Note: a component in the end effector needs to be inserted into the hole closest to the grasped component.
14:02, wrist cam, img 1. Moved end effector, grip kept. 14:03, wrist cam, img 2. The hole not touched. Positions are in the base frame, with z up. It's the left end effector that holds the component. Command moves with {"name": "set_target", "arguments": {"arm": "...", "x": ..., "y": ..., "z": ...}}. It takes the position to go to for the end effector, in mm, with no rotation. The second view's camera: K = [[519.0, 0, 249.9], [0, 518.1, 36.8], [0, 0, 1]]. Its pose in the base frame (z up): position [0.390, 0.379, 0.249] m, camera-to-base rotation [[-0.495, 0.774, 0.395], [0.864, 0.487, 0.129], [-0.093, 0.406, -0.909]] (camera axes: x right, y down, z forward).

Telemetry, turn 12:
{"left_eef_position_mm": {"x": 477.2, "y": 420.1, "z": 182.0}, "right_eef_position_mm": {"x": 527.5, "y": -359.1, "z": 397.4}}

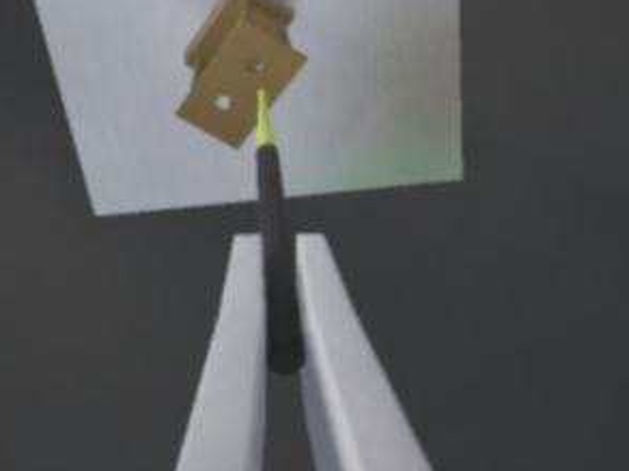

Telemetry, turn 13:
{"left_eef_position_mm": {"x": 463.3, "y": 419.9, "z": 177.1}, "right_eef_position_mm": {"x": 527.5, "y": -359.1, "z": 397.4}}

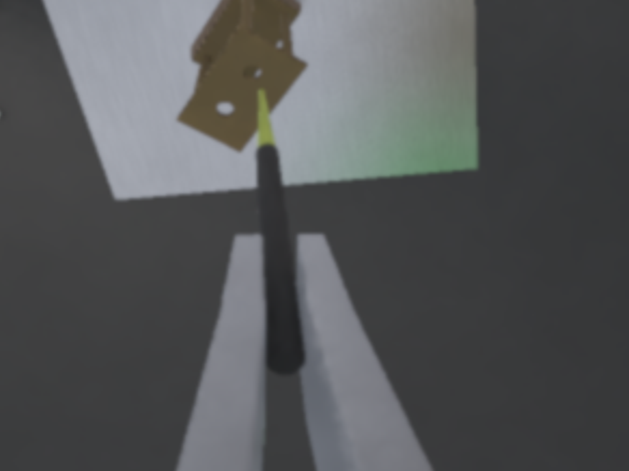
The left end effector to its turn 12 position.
{"name": "set_target", "arguments": {"arm": "left", "x": 477.2, "y": 420.1, "z": 182.0}}

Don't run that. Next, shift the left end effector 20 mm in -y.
{"name": "set_target", "arguments": {"arm": "left", "x": 463.3, "y": 399.9, "z": 177.1}}
